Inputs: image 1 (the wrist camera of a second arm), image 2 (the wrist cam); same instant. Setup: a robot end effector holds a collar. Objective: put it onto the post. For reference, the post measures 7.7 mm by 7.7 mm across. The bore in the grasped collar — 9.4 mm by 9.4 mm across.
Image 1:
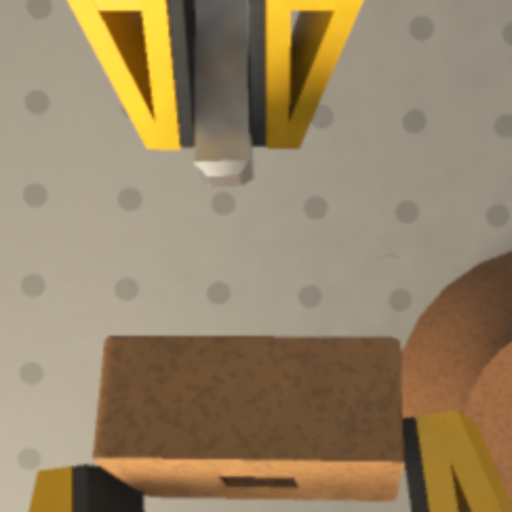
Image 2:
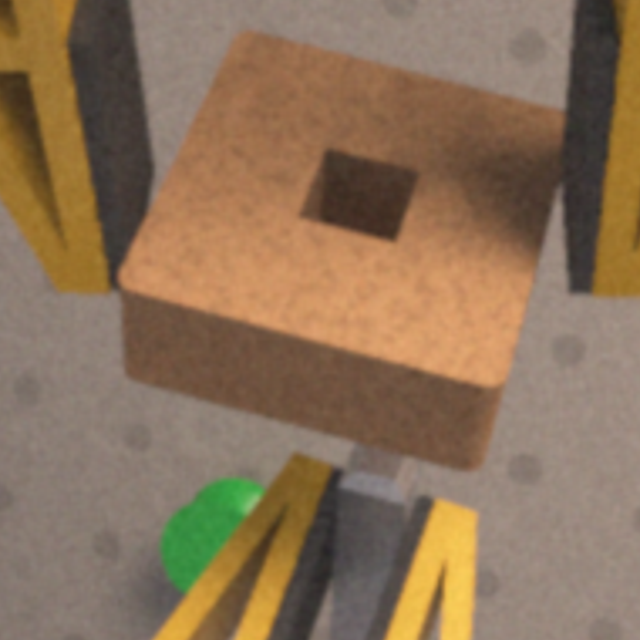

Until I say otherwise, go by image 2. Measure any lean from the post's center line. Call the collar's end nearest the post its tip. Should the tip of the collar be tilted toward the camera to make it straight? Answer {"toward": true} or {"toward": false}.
{"toward": true}
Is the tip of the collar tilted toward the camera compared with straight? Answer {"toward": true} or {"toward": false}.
{"toward": false}
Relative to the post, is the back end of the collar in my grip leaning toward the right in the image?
Yes
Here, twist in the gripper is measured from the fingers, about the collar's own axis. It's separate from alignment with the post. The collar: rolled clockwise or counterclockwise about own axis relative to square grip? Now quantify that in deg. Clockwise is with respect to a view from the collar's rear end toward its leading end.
clockwise, 14°
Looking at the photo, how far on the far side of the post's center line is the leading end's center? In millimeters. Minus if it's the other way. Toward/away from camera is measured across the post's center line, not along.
0
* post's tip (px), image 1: (225, 181)
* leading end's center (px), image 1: (263, 370)
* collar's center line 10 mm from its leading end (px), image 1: (260, 448)
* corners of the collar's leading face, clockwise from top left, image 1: (101, 334), (401, 336), (394, 400), (155, 398)
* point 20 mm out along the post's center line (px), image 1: (226, 319)
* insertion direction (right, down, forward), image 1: [-0.03, -0.93, 0.38]
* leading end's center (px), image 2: (348, 288)
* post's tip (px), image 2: (382, 460)
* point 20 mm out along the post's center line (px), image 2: (392, 343)
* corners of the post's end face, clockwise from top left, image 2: (368, 439), (406, 449), (395, 480), (357, 470)
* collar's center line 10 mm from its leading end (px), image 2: (356, 223)
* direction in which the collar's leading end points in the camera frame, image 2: [-0.11, 0.63, 0.77]
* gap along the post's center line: 27 mm
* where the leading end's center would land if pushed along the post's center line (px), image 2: (339, 453)
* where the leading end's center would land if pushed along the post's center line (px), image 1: (258, 178)
